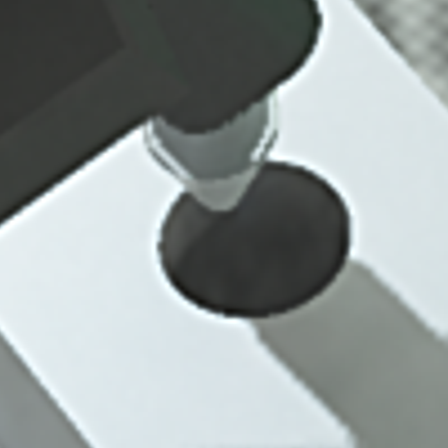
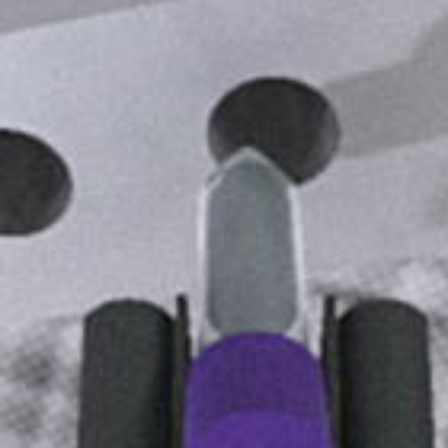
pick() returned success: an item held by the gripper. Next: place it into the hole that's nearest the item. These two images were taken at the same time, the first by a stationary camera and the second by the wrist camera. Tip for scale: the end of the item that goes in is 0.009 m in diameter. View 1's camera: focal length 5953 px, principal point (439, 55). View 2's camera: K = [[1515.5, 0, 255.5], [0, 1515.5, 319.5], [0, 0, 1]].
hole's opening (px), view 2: (273, 135)
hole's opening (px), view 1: (255, 238)
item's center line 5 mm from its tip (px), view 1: (214, 152)
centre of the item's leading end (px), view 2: (247, 157)
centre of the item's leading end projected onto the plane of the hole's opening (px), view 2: (247, 145)
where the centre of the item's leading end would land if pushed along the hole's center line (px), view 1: (224, 216)
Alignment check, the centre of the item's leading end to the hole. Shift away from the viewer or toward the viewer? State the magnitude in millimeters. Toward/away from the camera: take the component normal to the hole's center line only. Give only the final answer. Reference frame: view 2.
toward, 1.2 mm
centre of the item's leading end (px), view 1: (220, 197)
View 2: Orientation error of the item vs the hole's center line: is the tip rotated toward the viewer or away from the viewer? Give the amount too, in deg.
away, 2°
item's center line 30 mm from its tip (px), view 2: (253, 351)
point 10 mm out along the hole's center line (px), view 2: (274, 194)
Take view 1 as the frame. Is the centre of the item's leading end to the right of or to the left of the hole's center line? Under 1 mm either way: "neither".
left
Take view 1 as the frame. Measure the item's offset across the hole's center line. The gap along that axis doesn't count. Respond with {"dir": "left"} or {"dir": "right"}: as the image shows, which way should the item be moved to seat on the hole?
{"dir": "right"}
